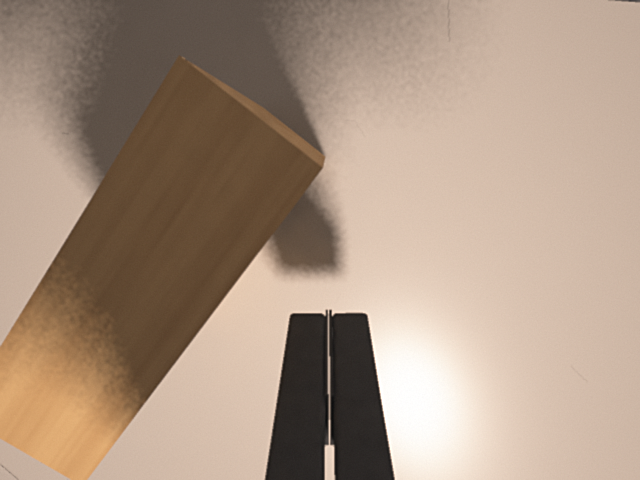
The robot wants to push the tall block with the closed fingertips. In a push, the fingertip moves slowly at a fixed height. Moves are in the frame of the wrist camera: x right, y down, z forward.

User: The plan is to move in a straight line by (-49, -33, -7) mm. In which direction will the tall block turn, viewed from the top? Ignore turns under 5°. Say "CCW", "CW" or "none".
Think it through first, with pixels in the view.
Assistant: The push goes from (328, 331) to (142, 212).
In the view, it goes mostly left.
The center of mass is at (196, 247). Projected to the push's height, it's at (210, 236).
The push's line passes below the center of mass.
Pushing left, below the center of mass, turns it clockwise.
Answer: CW
